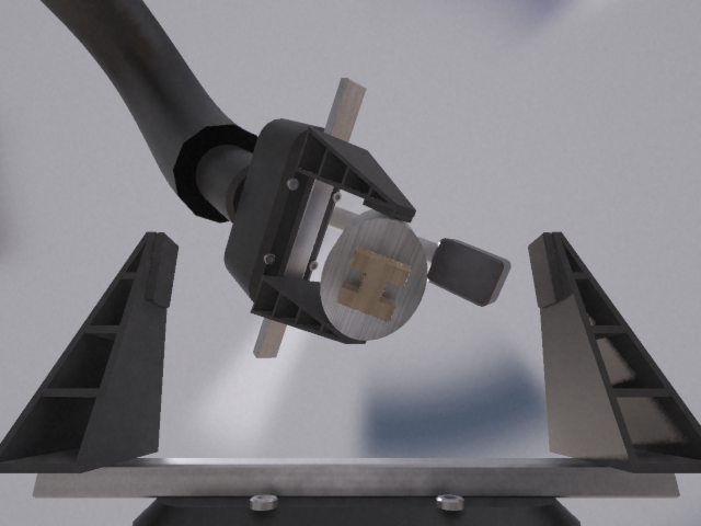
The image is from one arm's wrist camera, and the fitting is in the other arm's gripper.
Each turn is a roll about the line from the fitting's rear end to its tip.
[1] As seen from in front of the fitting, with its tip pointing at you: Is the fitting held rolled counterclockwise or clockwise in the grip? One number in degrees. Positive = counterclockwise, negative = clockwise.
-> -1

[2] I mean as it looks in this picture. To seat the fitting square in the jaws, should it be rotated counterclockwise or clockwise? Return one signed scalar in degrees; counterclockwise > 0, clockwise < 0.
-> 1
